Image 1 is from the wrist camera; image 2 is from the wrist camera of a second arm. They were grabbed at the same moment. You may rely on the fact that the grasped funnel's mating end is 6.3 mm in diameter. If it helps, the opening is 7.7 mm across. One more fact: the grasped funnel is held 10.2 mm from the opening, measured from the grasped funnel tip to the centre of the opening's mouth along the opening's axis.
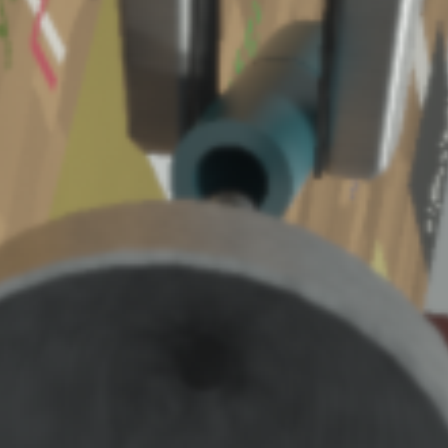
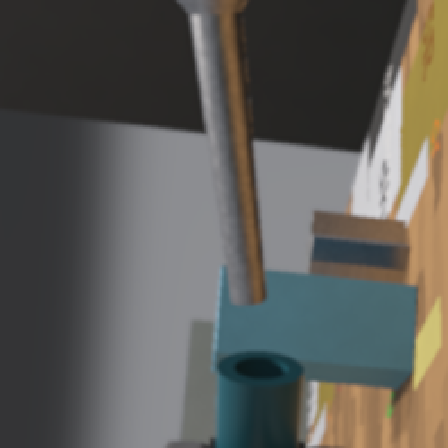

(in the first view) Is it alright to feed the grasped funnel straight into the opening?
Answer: Not yet. Swing the grasped funnel's tail end 8.1° left, pivoting on its tip. Move the grasped funnel 2 mm left and 1 mm toward the top of the picture. Then guide it straight in.
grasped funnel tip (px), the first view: [229, 218]
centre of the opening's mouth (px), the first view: [230, 182]
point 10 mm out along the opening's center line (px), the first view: [209, 211]
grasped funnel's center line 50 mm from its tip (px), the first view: [190, 430]
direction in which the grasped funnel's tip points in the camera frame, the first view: [0.01, -0.39, 0.92]
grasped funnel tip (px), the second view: [249, 299]
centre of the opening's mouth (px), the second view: [260, 368]
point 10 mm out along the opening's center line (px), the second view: [263, 302]
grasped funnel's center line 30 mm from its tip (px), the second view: [222, 70]
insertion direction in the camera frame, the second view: [-0.07, 0.88, 0.46]
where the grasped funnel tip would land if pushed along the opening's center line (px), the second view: [246, 366]
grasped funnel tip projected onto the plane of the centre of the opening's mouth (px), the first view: [250, 188]
